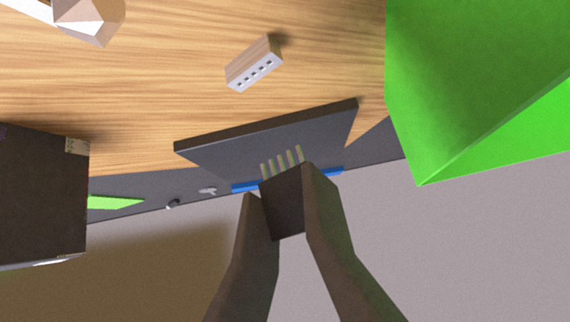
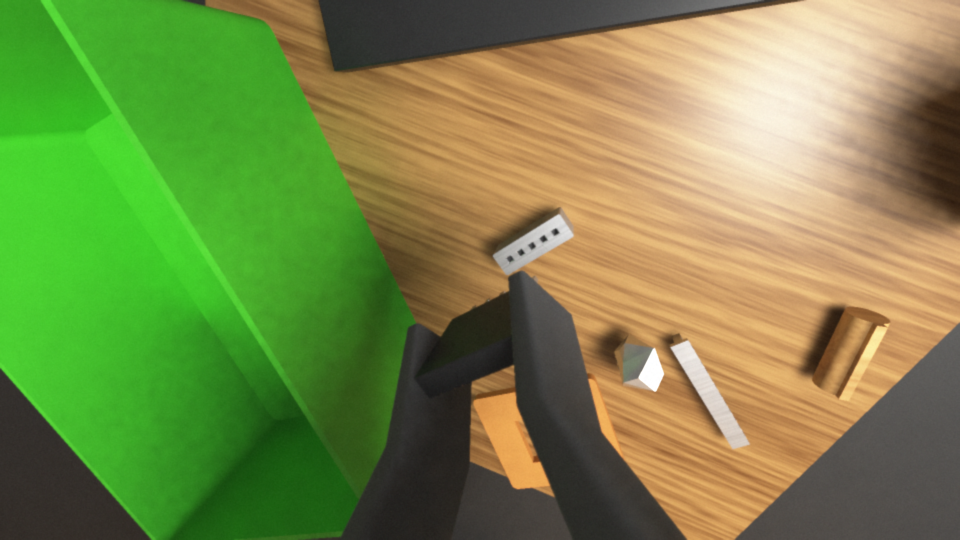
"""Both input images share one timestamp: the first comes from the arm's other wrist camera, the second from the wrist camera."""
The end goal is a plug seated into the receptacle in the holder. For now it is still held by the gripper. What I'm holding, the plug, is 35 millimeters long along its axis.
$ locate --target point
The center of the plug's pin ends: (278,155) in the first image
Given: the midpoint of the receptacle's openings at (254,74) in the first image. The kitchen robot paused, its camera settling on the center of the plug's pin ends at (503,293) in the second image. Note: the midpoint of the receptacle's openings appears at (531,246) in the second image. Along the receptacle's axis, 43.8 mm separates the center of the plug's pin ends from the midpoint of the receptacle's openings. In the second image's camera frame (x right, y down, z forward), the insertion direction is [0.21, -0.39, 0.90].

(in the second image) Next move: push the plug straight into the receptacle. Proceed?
Not yet. Swing the plug's back end 3.3° right and 2.5° toward the camera, pivoting on its tip. Move the plug 4 mm right. Then slide it straight in.
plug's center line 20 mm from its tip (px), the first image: (291,198)
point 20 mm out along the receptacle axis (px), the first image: (261,109)
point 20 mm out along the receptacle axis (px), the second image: (526,266)
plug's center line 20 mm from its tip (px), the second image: (485,332)
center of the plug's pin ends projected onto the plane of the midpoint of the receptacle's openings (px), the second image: (522,242)
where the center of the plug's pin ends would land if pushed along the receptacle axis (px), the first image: (261,74)
